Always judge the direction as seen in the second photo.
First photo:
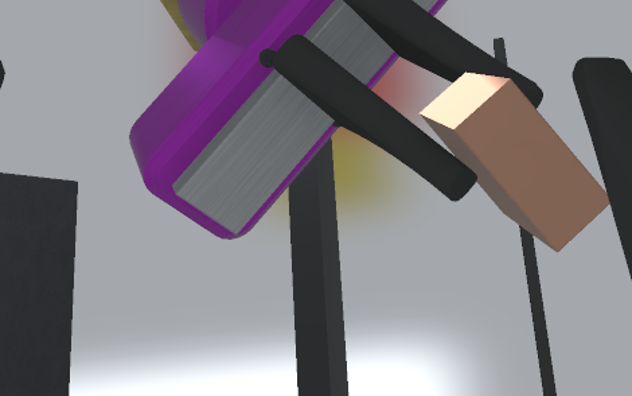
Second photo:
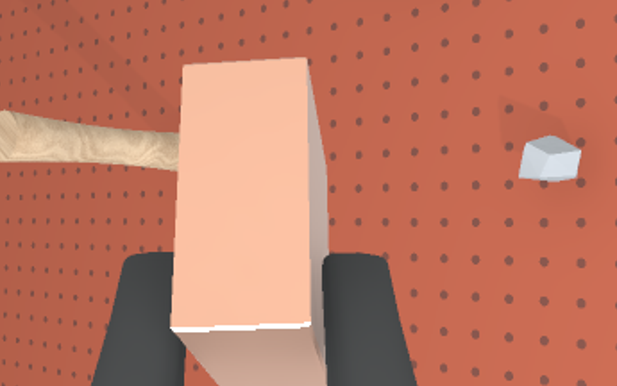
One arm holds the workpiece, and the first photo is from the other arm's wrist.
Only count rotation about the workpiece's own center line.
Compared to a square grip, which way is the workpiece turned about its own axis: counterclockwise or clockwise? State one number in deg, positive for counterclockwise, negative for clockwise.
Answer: +8

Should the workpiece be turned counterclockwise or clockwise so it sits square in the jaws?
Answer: Clockwise
